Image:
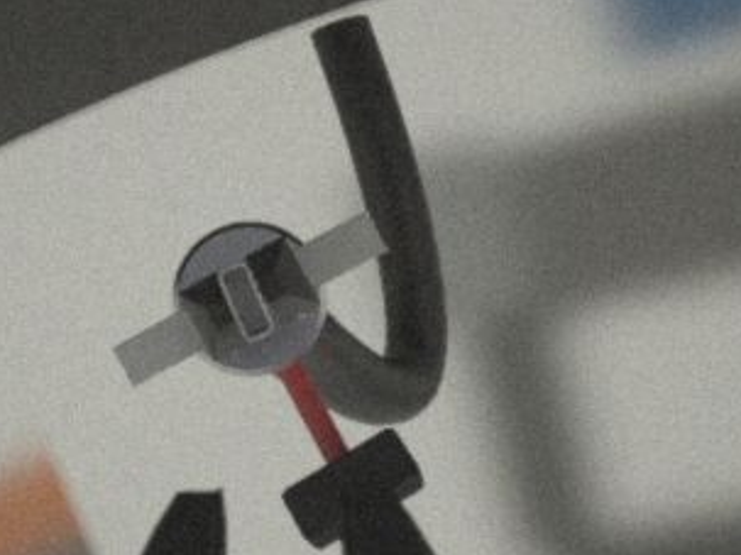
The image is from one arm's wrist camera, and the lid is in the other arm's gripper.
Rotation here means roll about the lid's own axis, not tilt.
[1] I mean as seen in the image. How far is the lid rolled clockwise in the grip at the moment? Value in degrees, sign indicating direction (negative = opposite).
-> 5

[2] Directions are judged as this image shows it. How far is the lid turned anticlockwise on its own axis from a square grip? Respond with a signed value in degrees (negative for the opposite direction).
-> -5
